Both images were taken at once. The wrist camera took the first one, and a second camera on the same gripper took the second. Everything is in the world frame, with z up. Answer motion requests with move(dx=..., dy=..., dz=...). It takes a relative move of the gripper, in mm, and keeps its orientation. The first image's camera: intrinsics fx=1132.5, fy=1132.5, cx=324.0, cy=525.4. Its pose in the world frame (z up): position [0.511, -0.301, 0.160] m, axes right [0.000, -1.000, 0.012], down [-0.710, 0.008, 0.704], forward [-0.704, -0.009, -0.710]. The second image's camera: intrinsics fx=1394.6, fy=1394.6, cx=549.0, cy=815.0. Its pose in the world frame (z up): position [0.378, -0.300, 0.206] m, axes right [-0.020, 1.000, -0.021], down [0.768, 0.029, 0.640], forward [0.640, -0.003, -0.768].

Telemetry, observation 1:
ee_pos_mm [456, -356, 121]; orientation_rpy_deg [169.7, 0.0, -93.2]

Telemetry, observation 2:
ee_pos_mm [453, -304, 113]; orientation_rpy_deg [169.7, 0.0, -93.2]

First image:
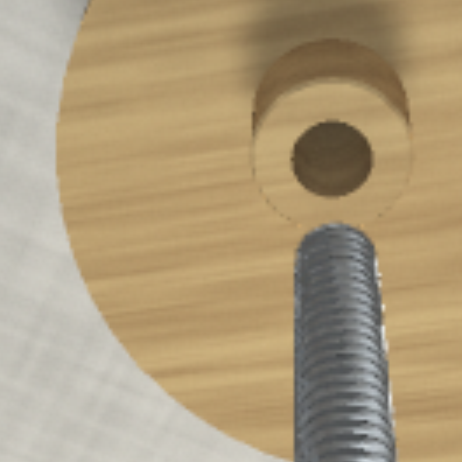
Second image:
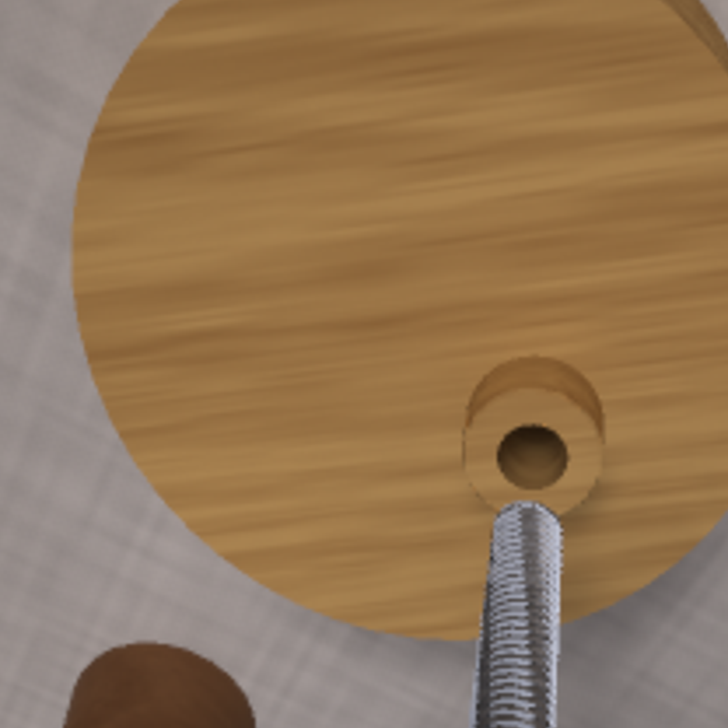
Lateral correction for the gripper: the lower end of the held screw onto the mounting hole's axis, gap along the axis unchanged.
move(dx=0, dy=0, dz=0)
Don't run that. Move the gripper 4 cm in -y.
move(dx=0, dy=-40, dz=0)
